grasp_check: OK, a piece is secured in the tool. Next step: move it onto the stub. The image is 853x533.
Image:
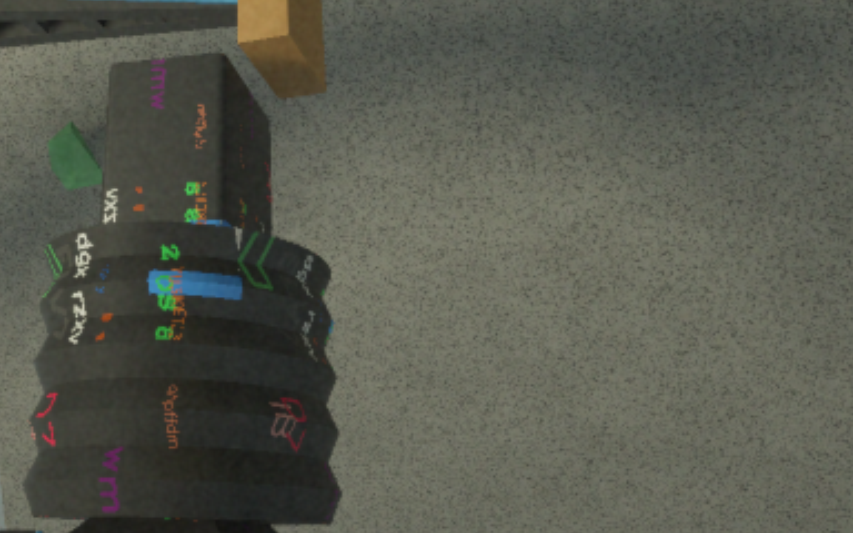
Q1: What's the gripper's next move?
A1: Tilt the piece's rear end 4° toward the viewer, pivoting on its leading end. Twist it 5° anticlockwise, as seen from its rear end. Shift the piece 12.5 mm to the right and 6.0 mm toward the viewer. Then push it straight on.

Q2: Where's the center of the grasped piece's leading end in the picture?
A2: (194, 94)

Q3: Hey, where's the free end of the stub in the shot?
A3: (283, 68)

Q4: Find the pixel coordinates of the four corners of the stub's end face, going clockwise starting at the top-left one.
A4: (237, 43), (289, 34), (326, 92), (279, 99)

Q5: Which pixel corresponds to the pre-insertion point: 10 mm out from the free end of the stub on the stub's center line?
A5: (285, 136)

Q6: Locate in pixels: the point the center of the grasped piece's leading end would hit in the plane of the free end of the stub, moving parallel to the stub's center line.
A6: (194, 87)
